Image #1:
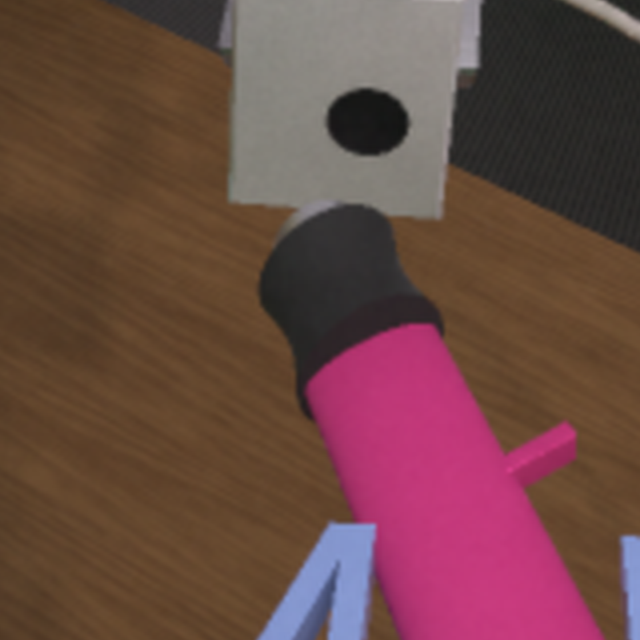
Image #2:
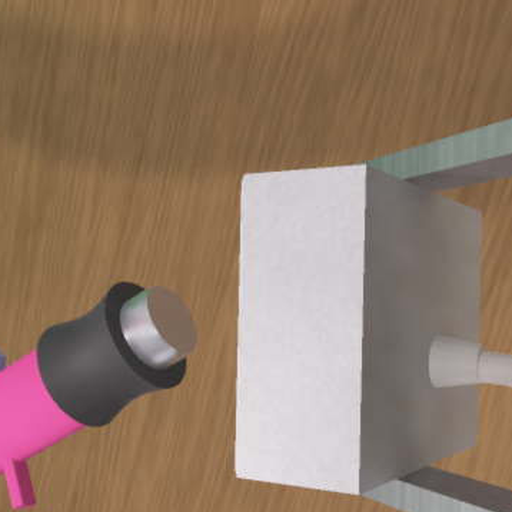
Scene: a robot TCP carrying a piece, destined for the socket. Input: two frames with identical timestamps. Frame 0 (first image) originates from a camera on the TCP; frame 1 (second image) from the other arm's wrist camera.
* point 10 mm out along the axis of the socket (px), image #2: (267, 353)

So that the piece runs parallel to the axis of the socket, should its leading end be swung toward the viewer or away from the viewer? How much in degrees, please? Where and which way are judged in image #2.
toward, 1°
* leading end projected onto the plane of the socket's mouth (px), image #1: (339, 107)
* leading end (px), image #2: (172, 319)
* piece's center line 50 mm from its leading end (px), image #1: (484, 602)
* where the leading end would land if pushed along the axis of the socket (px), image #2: (319, 323)
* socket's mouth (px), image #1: (367, 122)
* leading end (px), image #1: (314, 235)
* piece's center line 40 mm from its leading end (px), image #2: (7, 418)
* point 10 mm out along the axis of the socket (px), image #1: (360, 168)

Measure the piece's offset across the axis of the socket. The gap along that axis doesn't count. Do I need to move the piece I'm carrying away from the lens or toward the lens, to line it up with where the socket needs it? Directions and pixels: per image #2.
I need to move it away from the lens.

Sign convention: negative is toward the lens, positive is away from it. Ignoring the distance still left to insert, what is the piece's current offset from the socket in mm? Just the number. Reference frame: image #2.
-2.7
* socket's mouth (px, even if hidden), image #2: (326, 356)

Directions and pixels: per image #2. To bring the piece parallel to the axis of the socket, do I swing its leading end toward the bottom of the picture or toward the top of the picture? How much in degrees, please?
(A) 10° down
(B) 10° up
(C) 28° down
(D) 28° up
C

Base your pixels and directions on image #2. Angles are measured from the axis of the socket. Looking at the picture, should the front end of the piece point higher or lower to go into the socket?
lower
